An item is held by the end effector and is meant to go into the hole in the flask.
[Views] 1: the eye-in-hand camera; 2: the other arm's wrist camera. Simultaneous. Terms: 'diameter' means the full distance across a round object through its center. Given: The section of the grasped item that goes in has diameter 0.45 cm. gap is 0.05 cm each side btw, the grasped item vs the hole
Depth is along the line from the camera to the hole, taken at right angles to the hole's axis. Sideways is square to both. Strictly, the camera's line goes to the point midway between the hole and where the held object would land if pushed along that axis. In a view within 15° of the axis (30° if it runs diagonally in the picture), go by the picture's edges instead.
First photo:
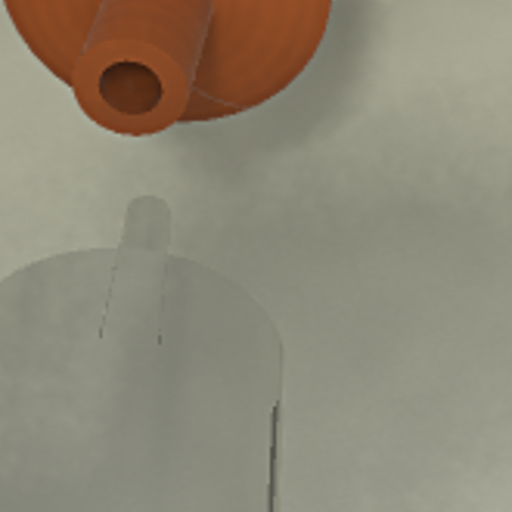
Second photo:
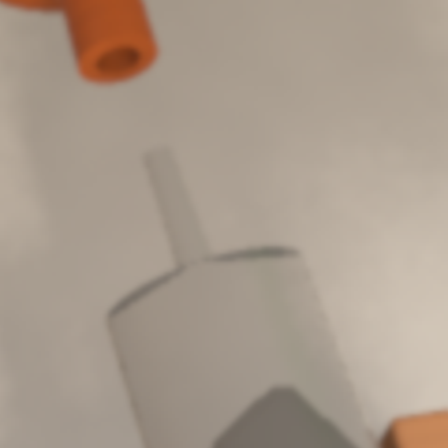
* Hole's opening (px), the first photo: x=130, y=88
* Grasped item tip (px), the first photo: x=148, y=212
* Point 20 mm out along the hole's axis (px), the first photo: x=83, y=224
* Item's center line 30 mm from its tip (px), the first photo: x=106, y=493
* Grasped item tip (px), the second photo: x=157, y=154
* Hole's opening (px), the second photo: x=118, y=60
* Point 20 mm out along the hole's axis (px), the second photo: x=159, y=206
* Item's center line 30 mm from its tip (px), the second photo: x=241, y=394
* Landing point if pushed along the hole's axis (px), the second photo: x=137, y=83
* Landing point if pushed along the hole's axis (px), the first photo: x=168, y=144
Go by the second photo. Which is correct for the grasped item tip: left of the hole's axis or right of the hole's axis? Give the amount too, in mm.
Right, 1.5 mm
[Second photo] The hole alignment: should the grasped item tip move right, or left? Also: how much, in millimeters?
Left, 1.5 mm
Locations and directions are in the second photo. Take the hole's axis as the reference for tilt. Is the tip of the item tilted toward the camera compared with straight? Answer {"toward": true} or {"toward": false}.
{"toward": true}
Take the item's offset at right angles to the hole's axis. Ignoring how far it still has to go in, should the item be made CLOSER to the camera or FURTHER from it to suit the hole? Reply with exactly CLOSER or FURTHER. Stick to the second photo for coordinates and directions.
CLOSER
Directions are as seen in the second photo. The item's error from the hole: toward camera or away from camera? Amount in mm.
Away from camera, 6.3 mm.
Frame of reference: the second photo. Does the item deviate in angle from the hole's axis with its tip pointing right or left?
Left
